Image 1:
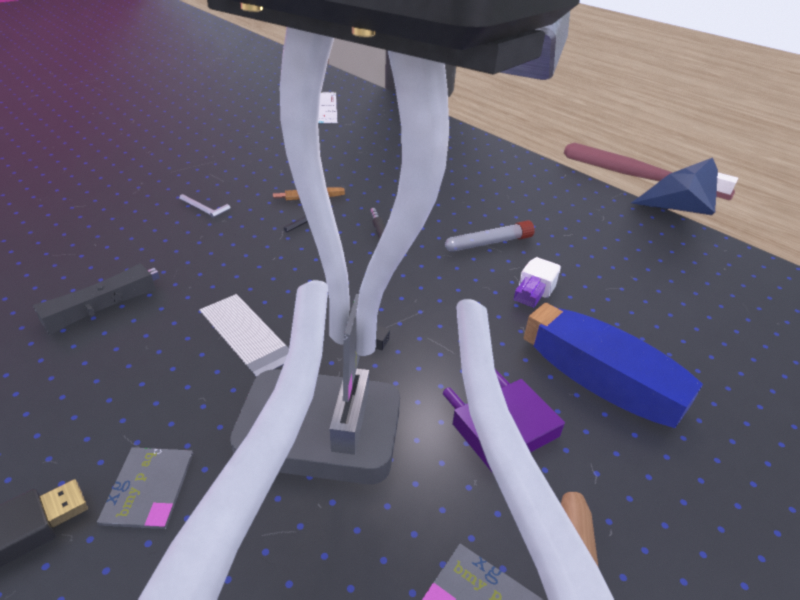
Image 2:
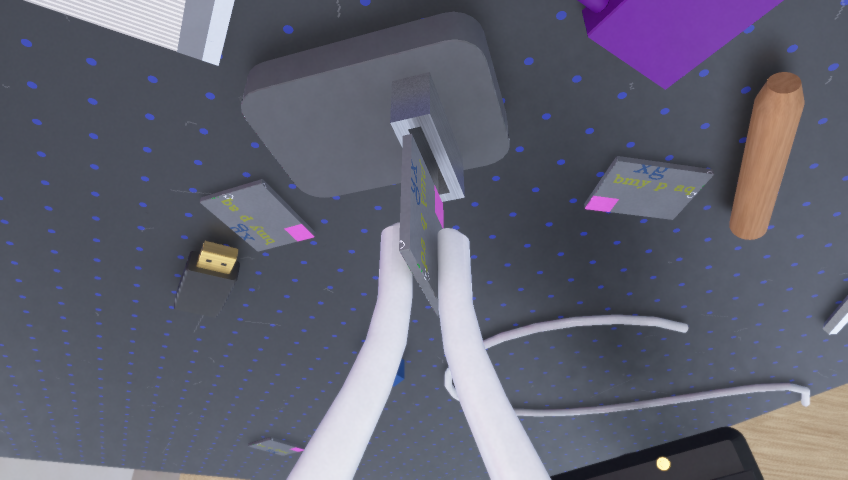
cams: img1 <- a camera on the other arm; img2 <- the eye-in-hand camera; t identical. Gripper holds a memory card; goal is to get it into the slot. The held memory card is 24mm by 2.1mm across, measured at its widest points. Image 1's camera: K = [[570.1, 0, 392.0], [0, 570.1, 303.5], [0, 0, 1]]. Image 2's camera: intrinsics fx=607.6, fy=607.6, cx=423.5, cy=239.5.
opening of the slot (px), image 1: [350, 397]
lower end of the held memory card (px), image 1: [351, 379]
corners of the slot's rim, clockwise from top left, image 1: [352, 373], [360, 374], [348, 424], [339, 423]
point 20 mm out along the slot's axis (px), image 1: [349, 361]
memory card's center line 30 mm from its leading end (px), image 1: [353, 317]
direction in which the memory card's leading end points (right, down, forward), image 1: [-0.06, 0.81, 0.58]
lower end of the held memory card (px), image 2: [424, 171]
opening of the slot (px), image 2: [430, 163]
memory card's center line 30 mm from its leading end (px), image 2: [424, 277]
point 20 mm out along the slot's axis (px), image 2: [430, 230]
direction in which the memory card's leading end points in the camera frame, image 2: [0.00, -0.78, 0.62]
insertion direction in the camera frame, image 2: [0.00, -0.83, 0.56]
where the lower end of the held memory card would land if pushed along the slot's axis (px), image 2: [424, 152]
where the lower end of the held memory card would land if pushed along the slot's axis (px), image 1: [351, 389]

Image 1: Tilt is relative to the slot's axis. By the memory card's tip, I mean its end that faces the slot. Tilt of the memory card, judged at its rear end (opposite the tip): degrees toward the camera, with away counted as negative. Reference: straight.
-4°

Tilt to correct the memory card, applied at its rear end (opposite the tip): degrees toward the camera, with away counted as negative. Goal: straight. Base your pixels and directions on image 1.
4°

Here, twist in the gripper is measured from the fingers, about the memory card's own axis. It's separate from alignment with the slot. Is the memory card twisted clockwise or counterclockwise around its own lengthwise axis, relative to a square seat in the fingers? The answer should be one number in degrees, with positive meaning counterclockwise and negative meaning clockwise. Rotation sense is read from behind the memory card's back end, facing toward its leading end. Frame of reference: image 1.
29

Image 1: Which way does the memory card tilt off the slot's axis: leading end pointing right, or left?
left

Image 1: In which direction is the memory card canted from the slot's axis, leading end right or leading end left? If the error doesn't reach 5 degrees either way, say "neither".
neither

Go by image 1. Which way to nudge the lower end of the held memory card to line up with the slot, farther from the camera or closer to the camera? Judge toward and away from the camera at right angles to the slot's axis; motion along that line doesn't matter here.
closer

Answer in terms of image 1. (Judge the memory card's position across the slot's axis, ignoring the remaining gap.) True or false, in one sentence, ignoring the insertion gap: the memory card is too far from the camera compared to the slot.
True, it is too far from the camera.

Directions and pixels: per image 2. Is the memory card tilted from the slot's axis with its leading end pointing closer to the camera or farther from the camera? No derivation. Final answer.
farther

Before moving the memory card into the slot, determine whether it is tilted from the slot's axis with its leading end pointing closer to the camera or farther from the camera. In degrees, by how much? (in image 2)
farther, 4 degrees
